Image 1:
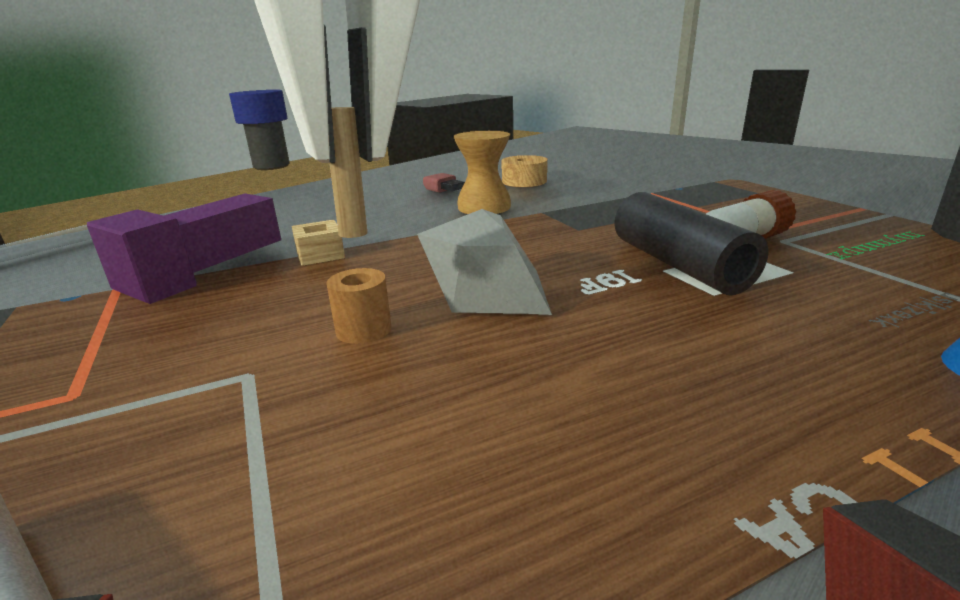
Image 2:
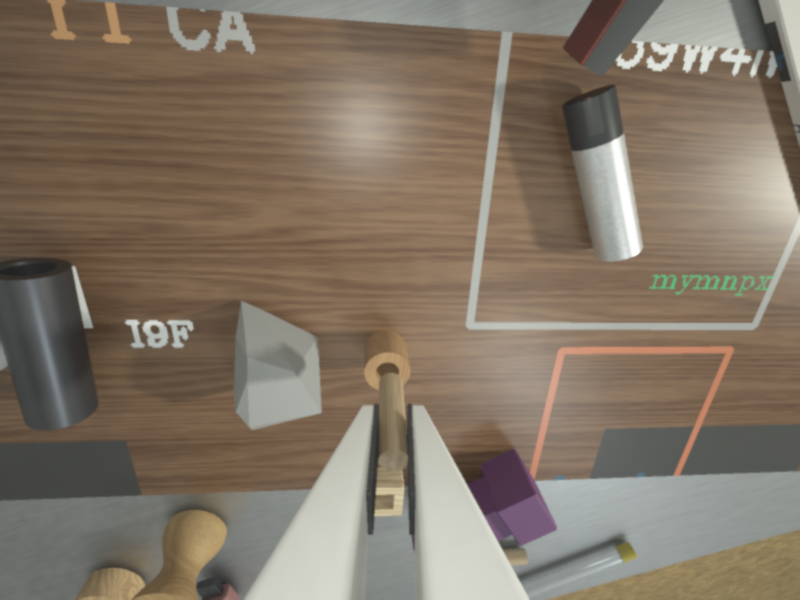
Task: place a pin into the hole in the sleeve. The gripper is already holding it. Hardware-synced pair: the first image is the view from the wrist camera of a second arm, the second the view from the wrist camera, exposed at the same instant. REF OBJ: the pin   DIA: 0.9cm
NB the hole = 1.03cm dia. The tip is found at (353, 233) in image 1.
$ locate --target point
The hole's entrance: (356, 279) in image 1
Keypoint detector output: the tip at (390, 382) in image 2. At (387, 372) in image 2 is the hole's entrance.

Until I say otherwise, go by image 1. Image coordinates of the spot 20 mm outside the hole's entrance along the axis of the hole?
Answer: (347, 223)
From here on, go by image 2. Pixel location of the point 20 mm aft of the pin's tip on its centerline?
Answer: (392, 419)
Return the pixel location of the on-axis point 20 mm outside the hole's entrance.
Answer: (390, 401)
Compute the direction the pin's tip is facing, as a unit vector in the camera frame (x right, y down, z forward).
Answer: [-0.04, -0.43, 0.90]
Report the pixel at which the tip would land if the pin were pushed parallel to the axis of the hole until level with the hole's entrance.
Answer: (388, 356)
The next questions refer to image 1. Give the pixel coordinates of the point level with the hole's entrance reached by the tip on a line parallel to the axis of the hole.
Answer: (361, 287)
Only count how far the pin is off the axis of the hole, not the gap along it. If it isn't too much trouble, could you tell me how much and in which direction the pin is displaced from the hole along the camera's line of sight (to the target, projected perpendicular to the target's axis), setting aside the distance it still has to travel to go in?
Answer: 8 mm toward the camera
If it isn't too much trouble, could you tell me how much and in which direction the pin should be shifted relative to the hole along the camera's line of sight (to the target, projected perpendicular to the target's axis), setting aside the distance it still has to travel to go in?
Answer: 8 mm away from the camera
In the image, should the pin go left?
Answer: Yes
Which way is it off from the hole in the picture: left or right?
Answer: Right
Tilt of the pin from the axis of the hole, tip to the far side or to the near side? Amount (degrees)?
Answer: 3° to the near side
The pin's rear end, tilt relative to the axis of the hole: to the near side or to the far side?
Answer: far side
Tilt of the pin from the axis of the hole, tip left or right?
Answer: left
